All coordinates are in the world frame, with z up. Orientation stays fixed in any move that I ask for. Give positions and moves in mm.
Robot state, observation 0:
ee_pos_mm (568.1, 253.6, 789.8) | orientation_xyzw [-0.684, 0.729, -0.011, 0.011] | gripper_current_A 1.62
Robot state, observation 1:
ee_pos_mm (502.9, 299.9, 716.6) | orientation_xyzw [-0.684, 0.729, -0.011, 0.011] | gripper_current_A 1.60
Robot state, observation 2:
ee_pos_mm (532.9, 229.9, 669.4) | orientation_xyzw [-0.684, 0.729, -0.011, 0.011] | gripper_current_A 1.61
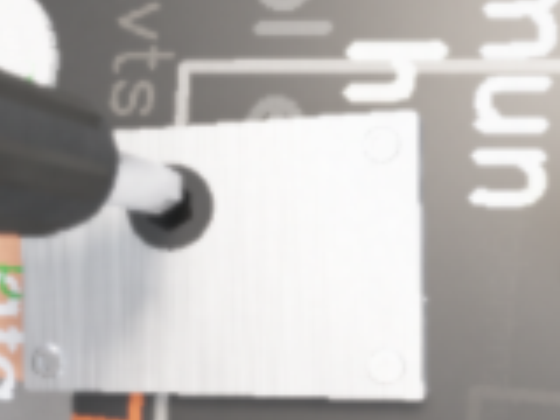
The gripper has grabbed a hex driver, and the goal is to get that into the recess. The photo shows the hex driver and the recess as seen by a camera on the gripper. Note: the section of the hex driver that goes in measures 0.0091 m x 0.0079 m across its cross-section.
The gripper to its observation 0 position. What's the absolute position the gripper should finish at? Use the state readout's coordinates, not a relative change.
(568.1, 253.6, 789.8)
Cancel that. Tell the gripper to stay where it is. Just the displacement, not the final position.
(0.0, 0.0, 0.0)
